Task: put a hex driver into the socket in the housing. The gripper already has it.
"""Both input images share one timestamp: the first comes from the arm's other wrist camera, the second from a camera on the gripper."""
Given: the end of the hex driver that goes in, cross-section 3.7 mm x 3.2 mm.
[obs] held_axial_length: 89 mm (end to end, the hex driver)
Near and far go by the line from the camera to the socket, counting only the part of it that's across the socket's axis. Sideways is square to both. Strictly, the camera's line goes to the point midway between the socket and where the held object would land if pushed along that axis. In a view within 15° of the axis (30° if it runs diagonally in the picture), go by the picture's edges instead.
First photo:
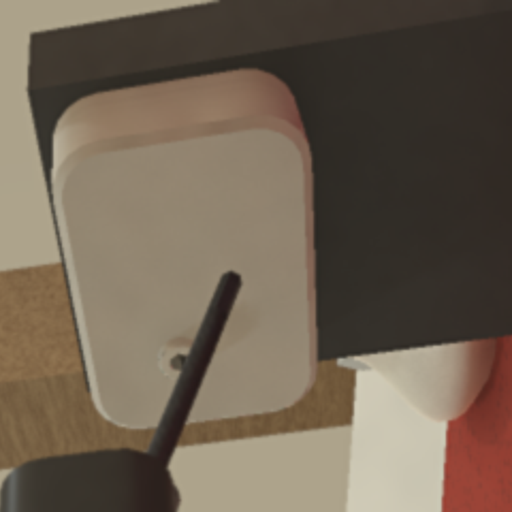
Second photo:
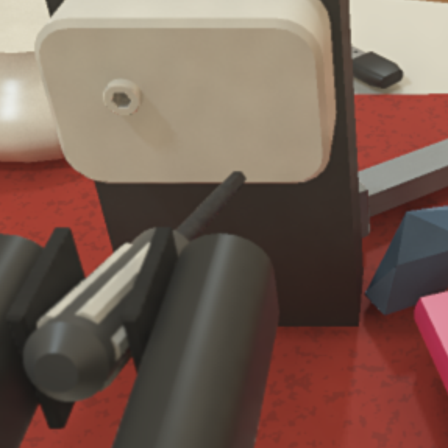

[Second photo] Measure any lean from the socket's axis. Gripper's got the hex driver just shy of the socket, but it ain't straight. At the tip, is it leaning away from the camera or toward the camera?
Away
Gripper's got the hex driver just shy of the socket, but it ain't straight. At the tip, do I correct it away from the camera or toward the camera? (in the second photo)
Toward
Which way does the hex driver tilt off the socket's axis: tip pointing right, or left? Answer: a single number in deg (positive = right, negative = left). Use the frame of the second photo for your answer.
11
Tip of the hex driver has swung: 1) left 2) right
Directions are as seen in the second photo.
2
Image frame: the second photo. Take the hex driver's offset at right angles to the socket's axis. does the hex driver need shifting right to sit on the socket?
no
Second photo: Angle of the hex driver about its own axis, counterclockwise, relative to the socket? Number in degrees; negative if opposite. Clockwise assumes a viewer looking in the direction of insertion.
0
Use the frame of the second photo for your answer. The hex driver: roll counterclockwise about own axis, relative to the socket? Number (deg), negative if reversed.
0
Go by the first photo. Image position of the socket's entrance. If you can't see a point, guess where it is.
[180, 363]
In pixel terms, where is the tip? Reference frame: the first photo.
[232, 278]
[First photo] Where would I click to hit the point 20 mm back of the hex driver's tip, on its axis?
[200, 356]
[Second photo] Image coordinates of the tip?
[238, 178]
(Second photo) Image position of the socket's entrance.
[121, 100]
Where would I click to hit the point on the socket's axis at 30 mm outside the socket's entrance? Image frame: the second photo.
[78, 177]
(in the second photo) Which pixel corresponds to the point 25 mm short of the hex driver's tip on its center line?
[206, 212]
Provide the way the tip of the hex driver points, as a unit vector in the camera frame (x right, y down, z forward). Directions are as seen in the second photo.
[0.04, -0.24, 0.97]
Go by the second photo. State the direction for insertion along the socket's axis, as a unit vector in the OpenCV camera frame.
[0.00, -0.57, 0.82]
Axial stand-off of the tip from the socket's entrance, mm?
16.1 mm
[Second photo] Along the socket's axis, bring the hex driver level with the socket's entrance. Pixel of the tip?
[250, 138]
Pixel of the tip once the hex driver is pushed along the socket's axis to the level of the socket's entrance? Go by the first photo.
[223, 227]
